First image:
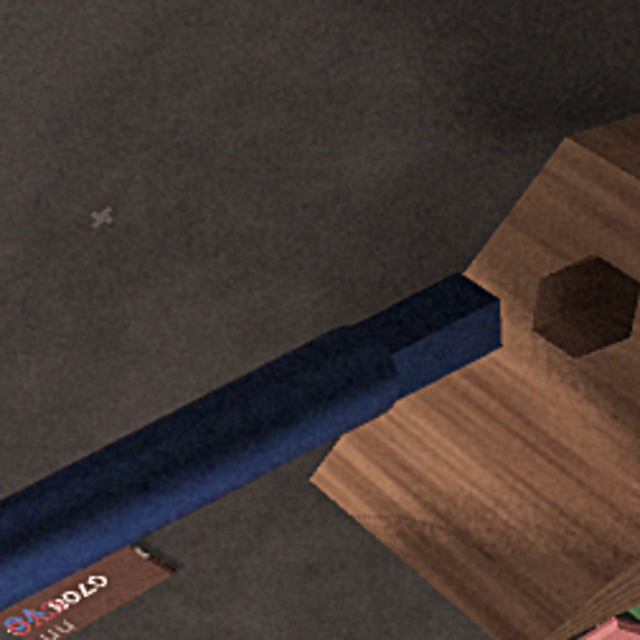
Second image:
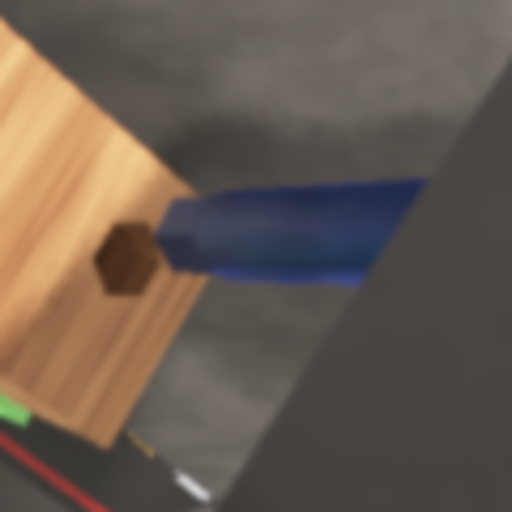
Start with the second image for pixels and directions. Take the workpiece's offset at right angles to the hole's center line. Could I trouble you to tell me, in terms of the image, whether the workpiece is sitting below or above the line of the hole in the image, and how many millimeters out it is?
Above, 3.8 mm
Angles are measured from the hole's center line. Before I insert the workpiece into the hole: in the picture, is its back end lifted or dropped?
Lifted
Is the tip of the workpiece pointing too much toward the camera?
No
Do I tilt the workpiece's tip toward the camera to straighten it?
Yes.
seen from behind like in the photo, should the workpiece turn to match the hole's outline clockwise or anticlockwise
clockwise
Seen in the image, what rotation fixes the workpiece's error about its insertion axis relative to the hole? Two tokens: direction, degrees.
clockwise 2.2
